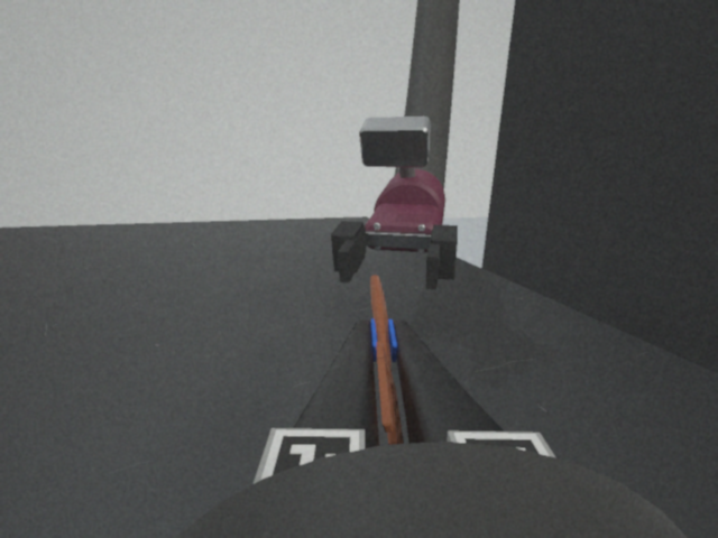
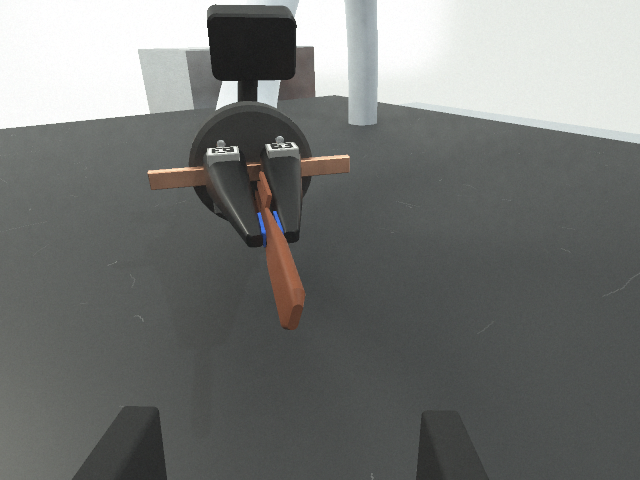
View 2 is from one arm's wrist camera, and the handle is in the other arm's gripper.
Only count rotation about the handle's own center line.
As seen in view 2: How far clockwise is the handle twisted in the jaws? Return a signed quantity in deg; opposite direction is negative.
16.7

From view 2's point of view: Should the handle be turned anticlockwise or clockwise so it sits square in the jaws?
anticlockwise

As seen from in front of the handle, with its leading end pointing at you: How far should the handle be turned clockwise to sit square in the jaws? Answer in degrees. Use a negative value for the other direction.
-16.7

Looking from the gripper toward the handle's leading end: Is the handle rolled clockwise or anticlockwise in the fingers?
anticlockwise
